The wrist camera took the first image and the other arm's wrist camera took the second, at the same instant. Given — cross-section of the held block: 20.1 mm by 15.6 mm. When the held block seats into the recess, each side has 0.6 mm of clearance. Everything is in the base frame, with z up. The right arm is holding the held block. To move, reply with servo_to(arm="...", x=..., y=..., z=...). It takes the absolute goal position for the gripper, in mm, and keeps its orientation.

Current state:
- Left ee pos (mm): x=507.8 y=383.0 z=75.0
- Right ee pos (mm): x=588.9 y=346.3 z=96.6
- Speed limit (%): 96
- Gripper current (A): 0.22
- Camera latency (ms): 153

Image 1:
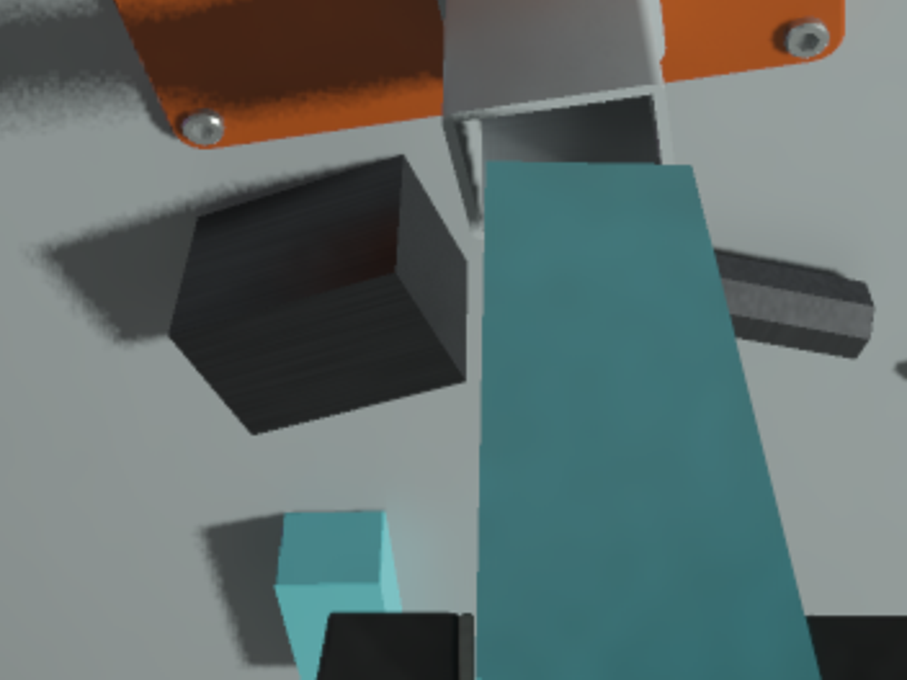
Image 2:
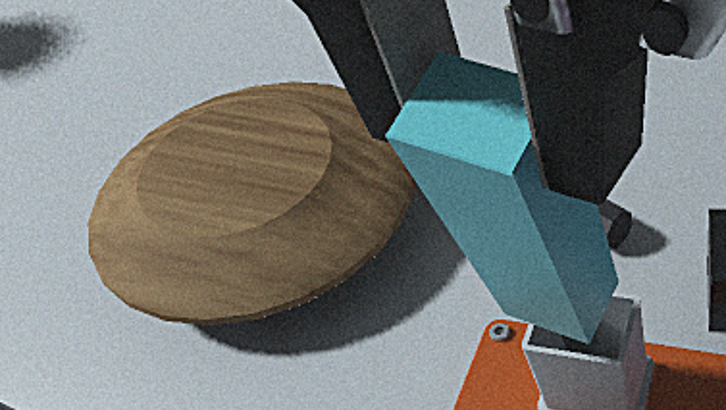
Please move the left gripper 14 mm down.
servo_to(arm="left", x=507.8, y=383.0, z=61.0)
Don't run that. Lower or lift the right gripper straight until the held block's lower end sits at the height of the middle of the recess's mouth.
servo_to(arm="right", x=588.9, y=346.3, z=84.2)
